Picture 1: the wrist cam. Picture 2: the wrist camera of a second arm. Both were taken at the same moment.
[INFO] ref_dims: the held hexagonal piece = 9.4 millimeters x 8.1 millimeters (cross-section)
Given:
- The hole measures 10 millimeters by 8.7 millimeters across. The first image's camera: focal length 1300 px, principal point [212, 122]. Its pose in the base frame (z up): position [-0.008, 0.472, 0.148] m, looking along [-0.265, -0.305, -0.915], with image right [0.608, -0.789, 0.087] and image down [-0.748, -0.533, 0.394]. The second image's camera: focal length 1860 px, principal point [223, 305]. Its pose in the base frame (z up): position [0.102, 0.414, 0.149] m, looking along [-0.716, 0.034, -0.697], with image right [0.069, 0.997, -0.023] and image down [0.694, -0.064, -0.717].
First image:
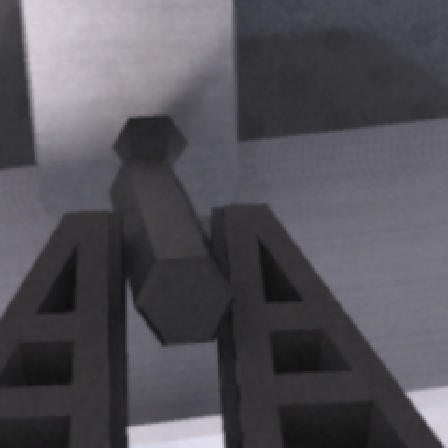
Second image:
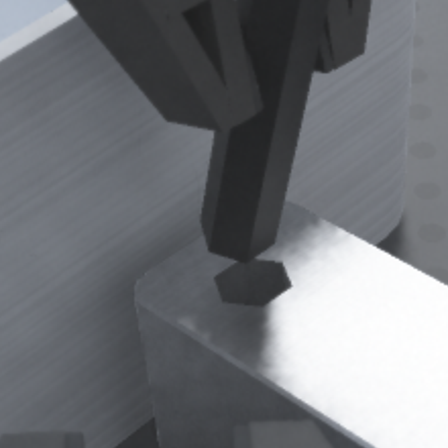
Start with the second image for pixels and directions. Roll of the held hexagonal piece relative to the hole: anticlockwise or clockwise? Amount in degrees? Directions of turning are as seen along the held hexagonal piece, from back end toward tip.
0 degrees
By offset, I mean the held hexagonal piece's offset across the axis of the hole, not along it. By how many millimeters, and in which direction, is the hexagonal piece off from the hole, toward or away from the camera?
3 mm away from the camera
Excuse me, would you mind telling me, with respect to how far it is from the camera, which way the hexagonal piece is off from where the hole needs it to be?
Too far from the camera
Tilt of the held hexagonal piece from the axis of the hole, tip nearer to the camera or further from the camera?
further
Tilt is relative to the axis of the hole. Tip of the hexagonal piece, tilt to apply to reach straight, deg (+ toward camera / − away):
17°
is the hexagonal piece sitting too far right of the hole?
no
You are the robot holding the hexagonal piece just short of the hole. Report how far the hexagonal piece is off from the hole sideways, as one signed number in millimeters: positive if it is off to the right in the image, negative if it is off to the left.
-1 mm
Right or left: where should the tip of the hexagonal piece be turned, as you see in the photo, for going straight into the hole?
right
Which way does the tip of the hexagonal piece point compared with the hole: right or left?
Left
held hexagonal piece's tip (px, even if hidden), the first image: [145, 186]
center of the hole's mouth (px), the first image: [150, 144]
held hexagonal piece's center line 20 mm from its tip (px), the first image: [158, 224]
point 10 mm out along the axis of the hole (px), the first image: [153, 186]
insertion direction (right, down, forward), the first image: [-0.09, -0.49, 0.87]
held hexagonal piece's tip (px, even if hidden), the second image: [236, 235]
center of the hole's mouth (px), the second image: [252, 281]
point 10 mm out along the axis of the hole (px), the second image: [245, 215]
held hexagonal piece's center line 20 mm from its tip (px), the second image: [257, 129]
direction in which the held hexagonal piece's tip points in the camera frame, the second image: [-0.11, 0.55, 0.83]
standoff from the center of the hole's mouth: 5 mm
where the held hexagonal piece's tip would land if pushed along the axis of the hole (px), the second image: [240, 267]
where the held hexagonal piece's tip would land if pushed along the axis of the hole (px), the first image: [143, 166]
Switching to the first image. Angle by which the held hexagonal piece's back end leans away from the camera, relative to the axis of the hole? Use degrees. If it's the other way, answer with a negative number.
-20
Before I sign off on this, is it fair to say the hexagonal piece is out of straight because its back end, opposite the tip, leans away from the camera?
No
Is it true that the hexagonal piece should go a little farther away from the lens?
No
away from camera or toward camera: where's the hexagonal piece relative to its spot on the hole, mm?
away from camera, 3 mm
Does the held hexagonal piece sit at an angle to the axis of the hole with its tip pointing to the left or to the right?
left
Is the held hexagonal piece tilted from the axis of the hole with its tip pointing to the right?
no
